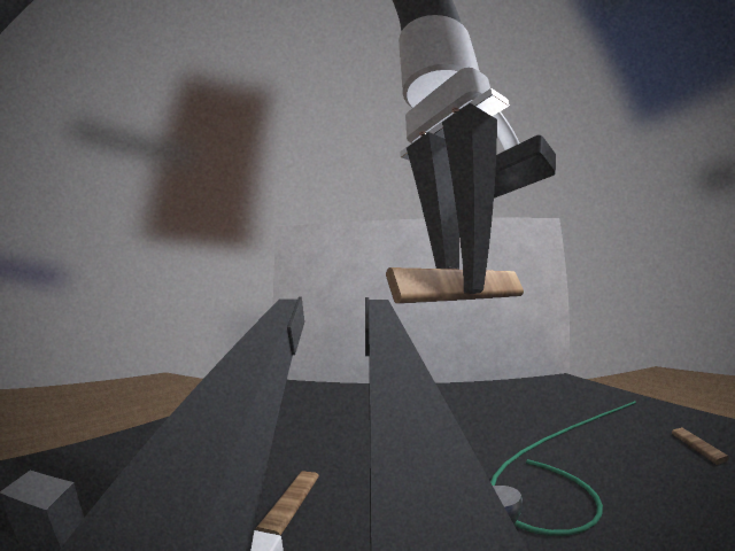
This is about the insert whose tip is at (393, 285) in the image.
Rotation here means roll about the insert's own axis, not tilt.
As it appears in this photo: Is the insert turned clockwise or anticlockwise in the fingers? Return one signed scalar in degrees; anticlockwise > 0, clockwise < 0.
23.1
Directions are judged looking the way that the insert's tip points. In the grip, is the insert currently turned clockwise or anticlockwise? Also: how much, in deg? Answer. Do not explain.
23.1° clockwise
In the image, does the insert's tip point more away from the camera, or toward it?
Toward
